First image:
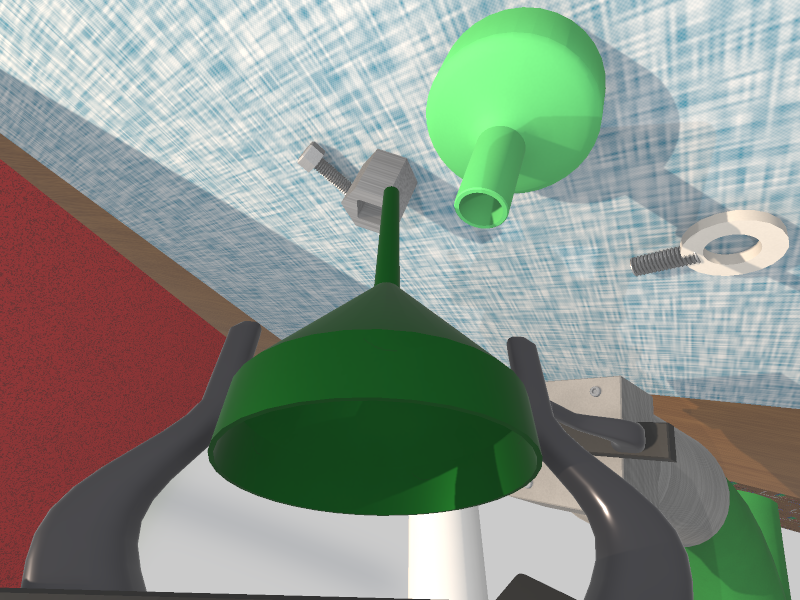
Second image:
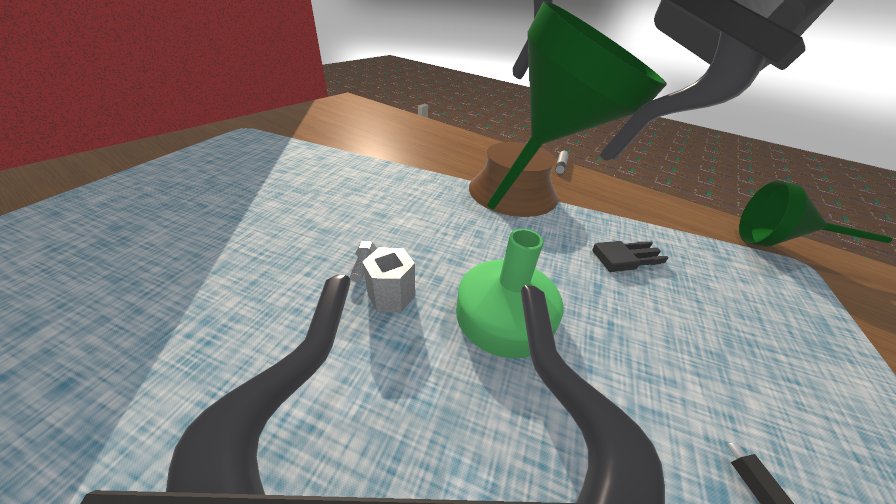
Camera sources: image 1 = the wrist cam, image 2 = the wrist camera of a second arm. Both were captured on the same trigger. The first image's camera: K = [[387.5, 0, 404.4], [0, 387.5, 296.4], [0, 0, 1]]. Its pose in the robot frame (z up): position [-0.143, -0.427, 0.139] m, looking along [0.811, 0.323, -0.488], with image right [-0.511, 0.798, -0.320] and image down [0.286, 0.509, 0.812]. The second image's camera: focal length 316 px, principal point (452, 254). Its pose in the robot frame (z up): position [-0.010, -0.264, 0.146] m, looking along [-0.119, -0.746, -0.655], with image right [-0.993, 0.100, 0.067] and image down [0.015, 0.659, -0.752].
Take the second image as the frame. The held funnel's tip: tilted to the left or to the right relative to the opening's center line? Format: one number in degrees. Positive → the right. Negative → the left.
-22
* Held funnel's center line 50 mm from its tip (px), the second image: (547, 125)
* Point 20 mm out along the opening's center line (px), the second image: (536, 204)
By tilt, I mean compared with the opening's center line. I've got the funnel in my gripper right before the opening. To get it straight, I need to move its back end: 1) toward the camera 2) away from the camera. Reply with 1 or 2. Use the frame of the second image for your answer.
2
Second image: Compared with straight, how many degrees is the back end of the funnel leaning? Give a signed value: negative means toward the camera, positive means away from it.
-2°
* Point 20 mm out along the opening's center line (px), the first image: (464, 259)
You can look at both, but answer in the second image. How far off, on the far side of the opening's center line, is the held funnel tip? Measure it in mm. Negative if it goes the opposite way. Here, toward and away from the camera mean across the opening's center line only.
18
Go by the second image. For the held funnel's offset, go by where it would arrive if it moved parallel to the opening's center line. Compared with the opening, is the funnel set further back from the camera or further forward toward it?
Further back
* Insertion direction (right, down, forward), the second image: [-0.07, 0.75, 0.66]
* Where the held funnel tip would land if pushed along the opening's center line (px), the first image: (395, 185)
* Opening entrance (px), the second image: (526, 238)
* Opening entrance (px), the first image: (480, 209)
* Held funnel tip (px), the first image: (391, 193)
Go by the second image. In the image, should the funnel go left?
No
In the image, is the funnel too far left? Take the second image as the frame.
Yes
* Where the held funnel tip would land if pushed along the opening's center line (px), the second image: (490, 211)
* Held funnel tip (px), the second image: (491, 205)
